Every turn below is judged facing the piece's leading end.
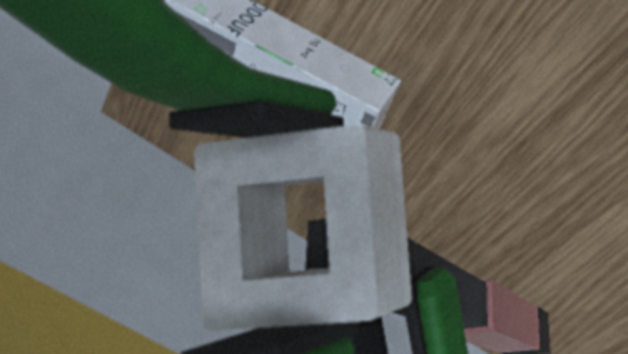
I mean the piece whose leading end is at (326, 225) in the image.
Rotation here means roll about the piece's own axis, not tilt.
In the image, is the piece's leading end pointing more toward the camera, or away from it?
Away

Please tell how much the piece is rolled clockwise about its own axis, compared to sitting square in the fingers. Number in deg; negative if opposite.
0
